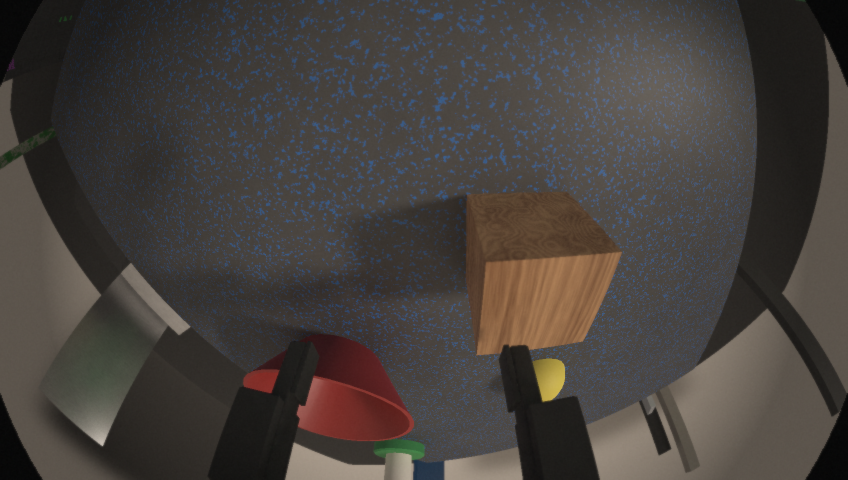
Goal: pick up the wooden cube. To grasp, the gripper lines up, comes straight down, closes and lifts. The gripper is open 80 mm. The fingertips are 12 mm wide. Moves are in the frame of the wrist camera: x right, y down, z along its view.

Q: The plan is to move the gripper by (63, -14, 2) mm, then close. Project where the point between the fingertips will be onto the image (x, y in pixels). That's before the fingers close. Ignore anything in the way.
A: (550, 315)

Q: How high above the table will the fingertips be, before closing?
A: 63 mm

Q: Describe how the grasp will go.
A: The fingers miss it, and close on air.
